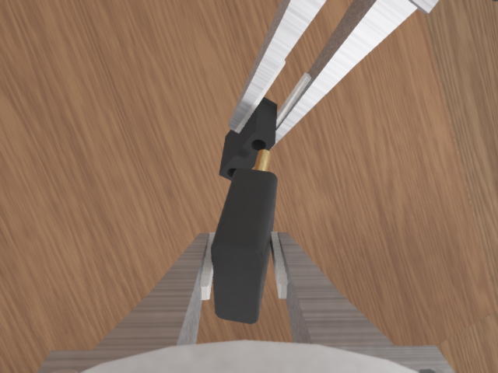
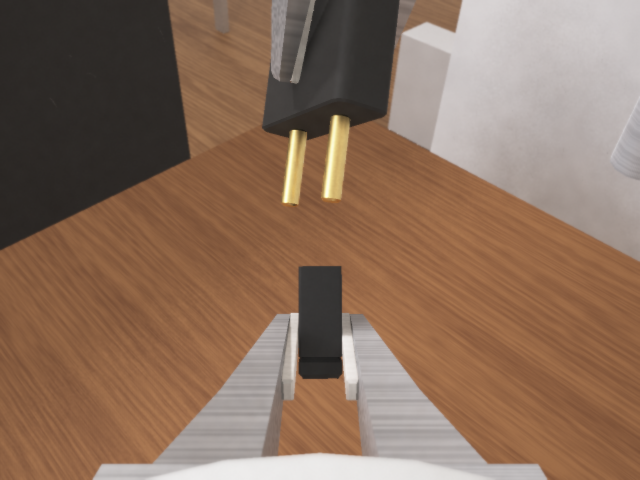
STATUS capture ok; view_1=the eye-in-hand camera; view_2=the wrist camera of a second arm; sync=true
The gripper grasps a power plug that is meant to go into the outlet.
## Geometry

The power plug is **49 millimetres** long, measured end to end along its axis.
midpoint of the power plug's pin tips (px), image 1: [263, 173]
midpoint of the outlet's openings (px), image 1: [245, 159]
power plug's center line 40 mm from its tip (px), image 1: [242, 263]
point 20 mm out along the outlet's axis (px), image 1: [241, 197]
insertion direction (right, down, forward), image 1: [0.08, -0.74, 0.67]
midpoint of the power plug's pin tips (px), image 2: [308, 203]
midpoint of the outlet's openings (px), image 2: [319, 267]
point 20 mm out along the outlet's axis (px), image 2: [319, 187]
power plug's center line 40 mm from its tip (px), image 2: [329, 36]
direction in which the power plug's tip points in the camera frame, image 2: [-0.12, 0.99, -0.07]
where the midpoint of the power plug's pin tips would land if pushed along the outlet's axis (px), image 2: [309, 266]
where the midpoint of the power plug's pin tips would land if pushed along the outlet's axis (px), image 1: [265, 146]
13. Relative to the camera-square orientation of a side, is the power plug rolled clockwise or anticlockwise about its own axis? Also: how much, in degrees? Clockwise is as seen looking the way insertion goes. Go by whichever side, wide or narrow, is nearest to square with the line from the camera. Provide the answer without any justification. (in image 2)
anticlockwise, 29°
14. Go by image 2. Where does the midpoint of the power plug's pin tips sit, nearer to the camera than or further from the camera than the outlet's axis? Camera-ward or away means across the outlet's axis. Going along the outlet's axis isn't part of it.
nearer
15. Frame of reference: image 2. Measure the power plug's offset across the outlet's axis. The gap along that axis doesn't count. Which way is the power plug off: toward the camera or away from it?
Toward the camera, 10.5 mm.
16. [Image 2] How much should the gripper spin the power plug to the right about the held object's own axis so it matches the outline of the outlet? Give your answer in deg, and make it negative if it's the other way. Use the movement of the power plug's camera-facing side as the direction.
-31
